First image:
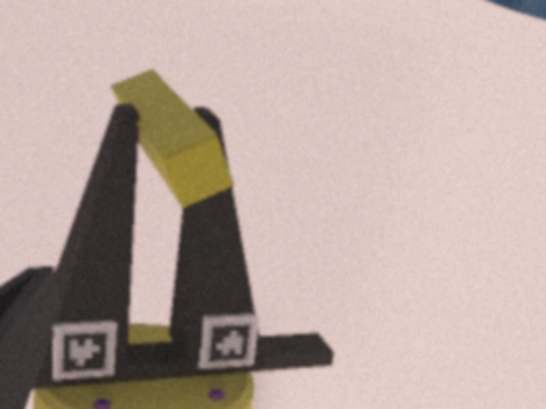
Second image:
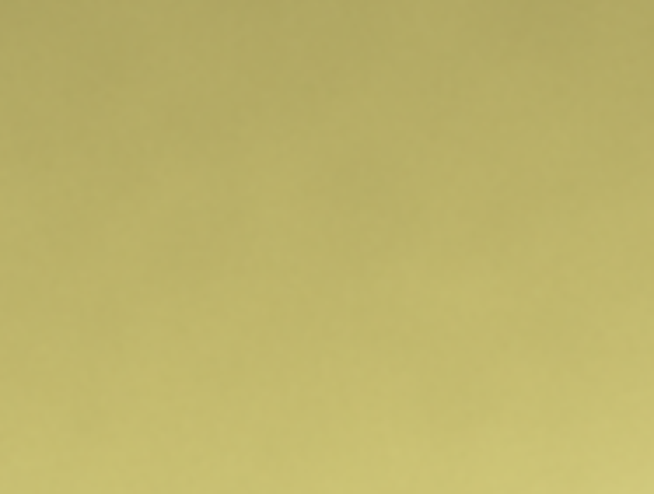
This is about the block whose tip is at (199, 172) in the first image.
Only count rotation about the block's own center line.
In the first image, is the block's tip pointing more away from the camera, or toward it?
toward
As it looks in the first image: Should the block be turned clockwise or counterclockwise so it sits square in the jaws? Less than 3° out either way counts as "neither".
clockwise
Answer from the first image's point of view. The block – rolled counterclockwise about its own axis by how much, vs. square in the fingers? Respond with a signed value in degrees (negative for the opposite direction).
25.5
